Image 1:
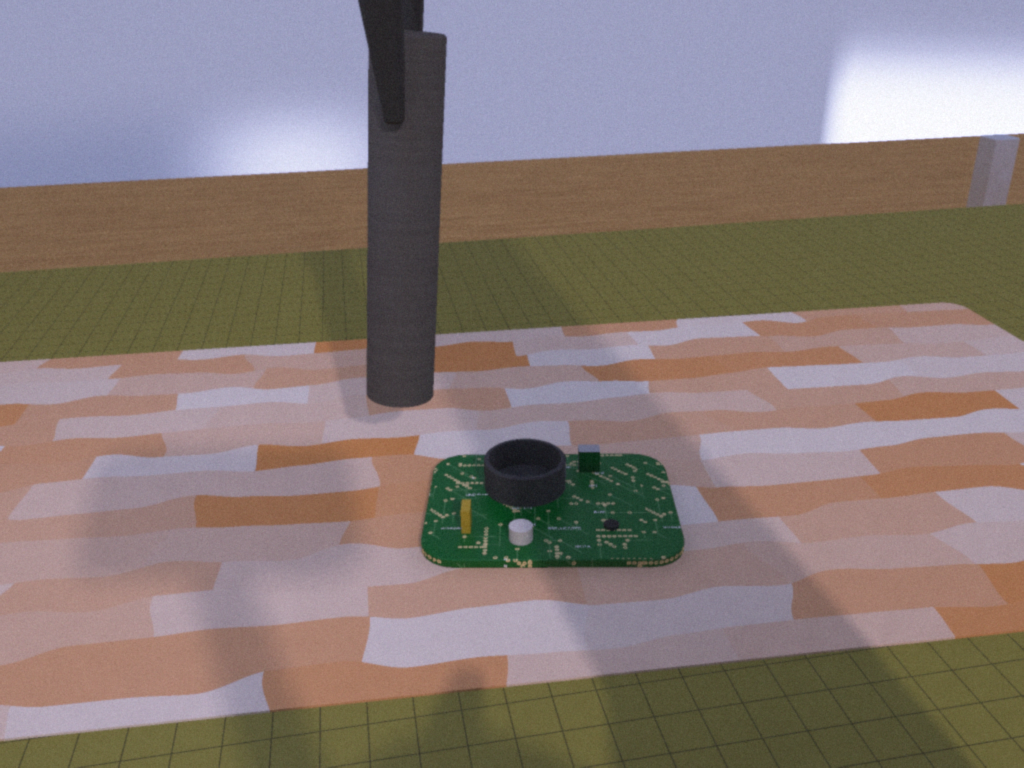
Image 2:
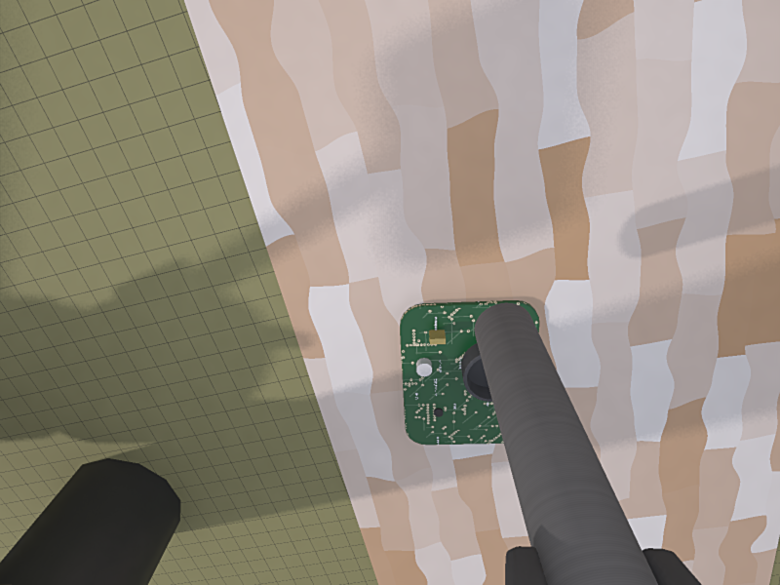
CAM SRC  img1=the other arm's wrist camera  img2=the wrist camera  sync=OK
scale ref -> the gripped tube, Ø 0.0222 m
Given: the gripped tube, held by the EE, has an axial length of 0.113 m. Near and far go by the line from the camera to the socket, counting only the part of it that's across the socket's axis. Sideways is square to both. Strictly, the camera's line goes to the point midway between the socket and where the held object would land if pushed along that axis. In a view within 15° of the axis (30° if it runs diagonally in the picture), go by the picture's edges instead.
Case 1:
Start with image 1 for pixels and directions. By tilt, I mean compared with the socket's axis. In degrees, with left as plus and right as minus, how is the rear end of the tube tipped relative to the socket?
-5.0°
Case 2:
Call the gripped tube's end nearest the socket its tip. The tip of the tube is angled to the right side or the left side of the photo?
It is angled to the left side.
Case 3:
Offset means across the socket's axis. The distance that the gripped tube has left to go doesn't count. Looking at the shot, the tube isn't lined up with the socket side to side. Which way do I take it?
Right
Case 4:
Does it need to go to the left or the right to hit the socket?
right
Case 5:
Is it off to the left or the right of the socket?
left
